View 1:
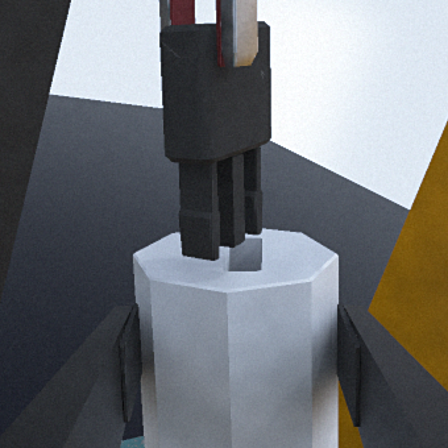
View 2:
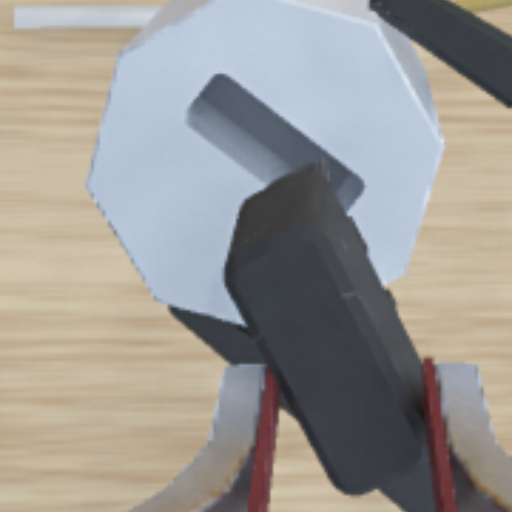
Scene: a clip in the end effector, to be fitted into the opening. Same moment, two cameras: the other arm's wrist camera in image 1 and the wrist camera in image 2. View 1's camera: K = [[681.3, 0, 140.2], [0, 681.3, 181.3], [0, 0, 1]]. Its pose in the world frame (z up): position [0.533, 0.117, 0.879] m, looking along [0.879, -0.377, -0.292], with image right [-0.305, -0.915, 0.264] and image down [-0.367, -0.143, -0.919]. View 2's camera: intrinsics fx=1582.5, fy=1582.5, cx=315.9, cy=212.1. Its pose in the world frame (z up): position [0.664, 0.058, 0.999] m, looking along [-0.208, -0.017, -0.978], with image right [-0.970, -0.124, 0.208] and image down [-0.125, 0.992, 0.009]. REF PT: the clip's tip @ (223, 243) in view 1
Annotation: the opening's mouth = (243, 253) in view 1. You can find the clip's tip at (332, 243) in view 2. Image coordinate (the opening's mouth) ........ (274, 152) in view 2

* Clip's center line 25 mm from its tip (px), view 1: (219, 98)
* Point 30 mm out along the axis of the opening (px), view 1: (239, 92)
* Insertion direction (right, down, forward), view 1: [0.06, 0.98, 0.21]
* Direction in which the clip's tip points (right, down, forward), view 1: [0.05, 0.98, 0.21]
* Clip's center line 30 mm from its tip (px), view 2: (330, 338)
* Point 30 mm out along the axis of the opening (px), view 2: (257, 225)
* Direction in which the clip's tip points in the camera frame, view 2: [0.02, -0.25, 0.97]
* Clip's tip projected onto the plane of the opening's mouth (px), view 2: (333, 230)
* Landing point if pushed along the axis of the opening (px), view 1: (224, 271)
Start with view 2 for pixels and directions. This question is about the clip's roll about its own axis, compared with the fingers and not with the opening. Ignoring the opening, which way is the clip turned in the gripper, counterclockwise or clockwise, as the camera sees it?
It's turned counterclockwise in the gripper.
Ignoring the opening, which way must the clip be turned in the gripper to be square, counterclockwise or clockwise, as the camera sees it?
It must be turned clockwise in the gripper.
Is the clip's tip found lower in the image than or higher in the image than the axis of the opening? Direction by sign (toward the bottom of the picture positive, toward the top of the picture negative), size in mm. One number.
8.6
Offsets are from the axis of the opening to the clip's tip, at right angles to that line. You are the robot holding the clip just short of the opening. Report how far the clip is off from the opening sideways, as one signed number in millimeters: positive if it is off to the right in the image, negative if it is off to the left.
+6.2 mm
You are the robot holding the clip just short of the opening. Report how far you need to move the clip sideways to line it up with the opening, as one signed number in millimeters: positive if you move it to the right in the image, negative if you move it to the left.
-6.2 mm
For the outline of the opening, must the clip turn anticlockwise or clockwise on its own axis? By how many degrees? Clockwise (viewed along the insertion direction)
Anticlockwise, 25°
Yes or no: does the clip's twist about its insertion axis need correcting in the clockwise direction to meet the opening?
No
